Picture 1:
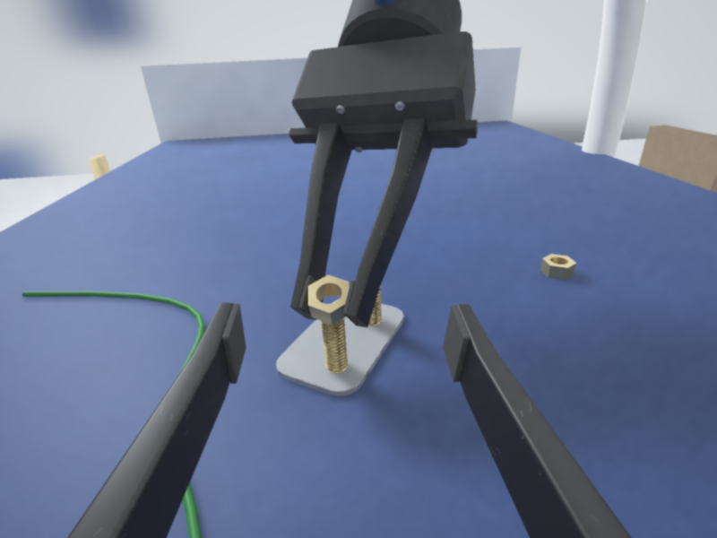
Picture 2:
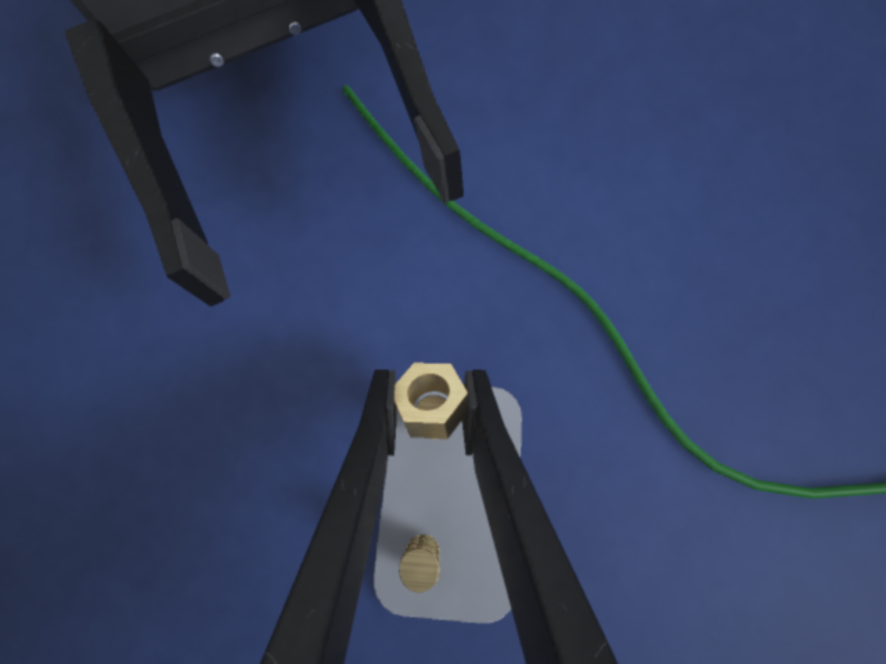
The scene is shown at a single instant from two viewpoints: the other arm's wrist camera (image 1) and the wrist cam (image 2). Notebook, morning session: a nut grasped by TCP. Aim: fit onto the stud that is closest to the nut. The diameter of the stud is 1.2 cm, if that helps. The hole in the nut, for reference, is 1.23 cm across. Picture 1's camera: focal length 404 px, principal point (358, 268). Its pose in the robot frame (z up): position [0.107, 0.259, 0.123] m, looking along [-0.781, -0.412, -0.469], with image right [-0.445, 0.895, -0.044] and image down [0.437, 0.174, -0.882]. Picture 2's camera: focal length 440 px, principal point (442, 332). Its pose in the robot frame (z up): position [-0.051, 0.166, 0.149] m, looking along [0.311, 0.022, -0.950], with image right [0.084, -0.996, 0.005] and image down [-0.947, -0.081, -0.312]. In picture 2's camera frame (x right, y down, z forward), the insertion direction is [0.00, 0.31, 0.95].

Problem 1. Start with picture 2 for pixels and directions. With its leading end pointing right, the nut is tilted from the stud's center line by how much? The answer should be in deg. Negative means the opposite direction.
6.6
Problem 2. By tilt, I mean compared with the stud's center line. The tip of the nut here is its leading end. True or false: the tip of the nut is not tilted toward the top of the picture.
True
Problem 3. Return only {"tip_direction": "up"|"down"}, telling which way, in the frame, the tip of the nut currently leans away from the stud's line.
{"tip_direction": "down"}
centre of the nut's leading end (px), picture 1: (331, 305)
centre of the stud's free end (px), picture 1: (332, 317)
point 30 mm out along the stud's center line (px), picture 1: (327, 262)
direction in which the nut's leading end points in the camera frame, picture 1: [0.07, 0.64, 0.76]
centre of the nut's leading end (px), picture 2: (432, 409)
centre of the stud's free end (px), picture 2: (433, 412)
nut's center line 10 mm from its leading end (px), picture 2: (428, 391)
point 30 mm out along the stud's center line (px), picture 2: (431, 396)
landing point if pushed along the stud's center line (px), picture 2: (433, 412)
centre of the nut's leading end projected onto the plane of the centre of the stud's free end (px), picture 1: (332, 317)
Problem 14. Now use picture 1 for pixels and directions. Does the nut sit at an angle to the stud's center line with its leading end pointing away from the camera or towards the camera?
away
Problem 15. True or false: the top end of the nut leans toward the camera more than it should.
True
